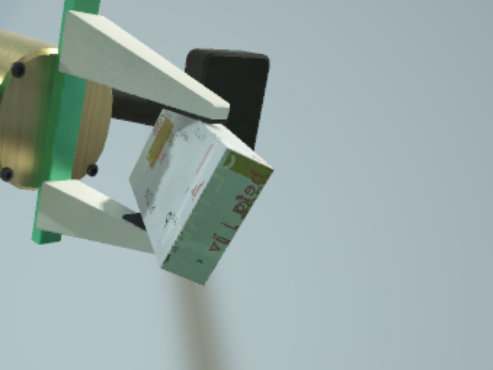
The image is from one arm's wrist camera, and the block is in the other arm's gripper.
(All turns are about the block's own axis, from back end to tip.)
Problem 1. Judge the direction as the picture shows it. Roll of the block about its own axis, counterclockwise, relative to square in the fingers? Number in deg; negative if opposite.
-13.9

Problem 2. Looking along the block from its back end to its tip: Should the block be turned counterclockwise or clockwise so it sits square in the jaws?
clockwise

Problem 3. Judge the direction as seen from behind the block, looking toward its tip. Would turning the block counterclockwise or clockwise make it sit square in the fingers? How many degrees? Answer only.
clockwise, 13.9°
